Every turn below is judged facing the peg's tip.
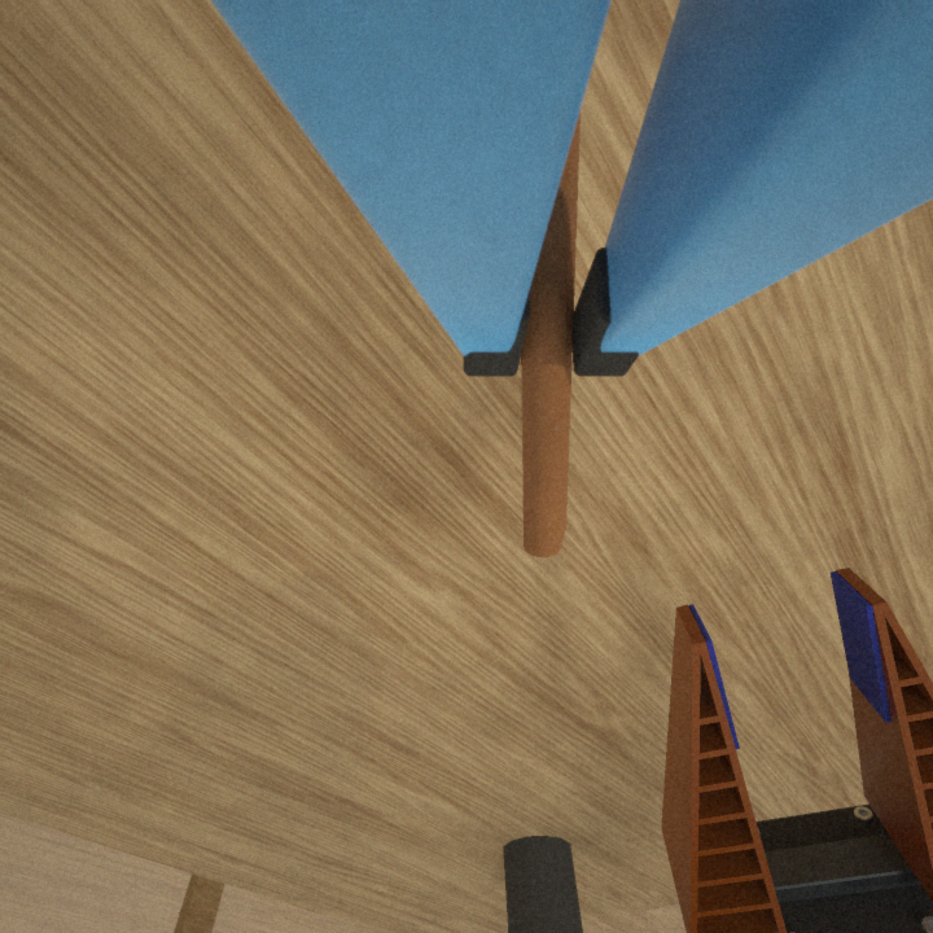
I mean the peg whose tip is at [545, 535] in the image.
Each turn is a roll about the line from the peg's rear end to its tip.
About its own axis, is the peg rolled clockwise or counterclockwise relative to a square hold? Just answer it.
counterclockwise
